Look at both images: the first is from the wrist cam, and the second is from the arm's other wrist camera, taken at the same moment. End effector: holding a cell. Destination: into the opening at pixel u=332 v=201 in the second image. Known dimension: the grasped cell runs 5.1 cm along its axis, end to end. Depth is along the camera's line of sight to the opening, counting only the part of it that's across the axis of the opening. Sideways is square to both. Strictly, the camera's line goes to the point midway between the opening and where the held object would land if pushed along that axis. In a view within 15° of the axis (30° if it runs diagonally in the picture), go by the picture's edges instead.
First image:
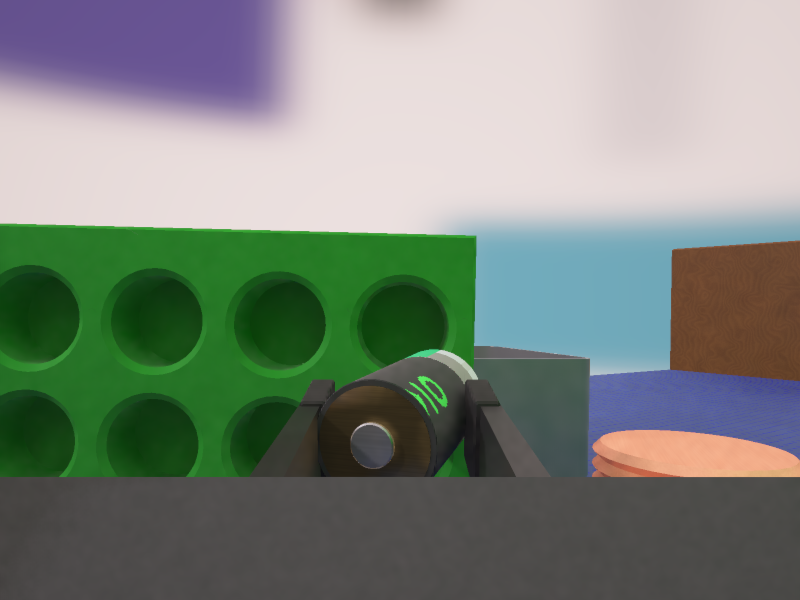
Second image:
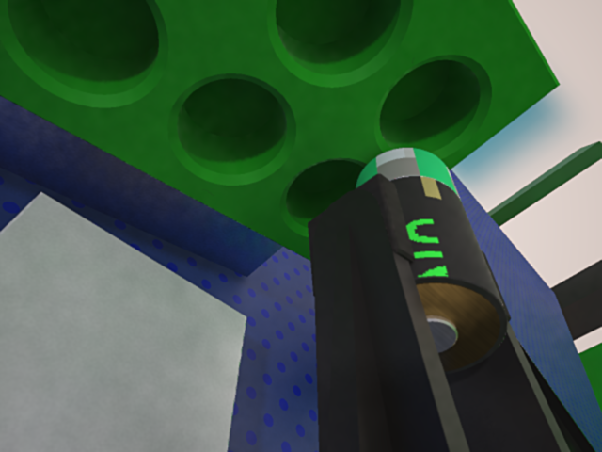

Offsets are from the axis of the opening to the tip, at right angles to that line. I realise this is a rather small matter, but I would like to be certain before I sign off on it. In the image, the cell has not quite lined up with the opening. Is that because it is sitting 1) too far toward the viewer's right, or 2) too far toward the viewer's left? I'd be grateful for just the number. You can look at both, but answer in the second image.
1
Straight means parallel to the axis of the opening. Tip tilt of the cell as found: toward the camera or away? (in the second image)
As found, the tip is tilted 14.7° away from the camera.
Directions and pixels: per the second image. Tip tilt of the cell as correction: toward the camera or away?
As correction, the tip should be tilted 14.7° toward the camera.
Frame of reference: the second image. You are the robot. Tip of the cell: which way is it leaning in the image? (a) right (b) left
a
